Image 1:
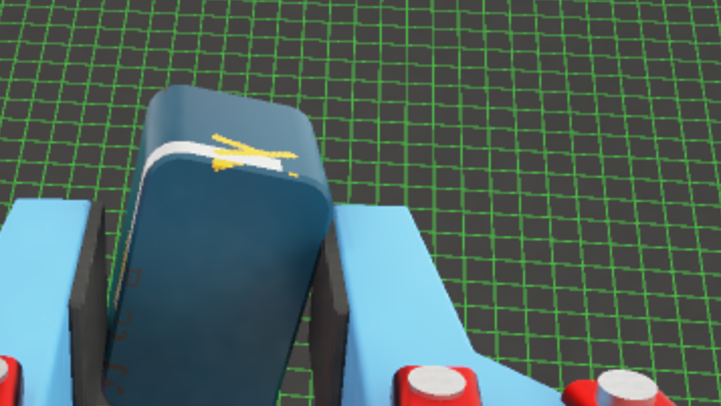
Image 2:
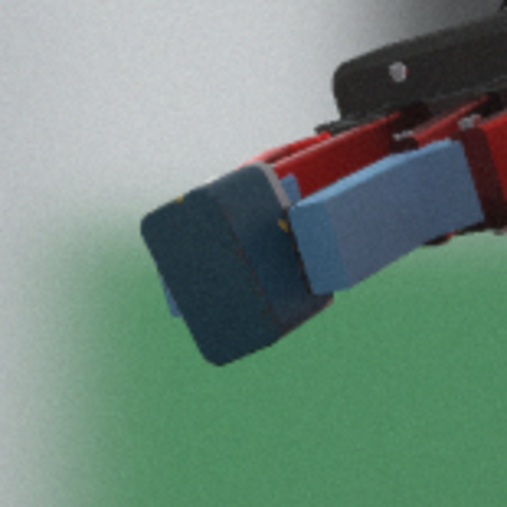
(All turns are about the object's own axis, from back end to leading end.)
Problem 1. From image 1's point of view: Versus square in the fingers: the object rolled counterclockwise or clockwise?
Clockwise
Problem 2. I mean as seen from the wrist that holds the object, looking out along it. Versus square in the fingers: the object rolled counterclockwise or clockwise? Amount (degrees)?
11.5 deg clockwise
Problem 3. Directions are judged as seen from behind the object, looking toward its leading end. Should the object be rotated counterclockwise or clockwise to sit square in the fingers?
Counterclockwise
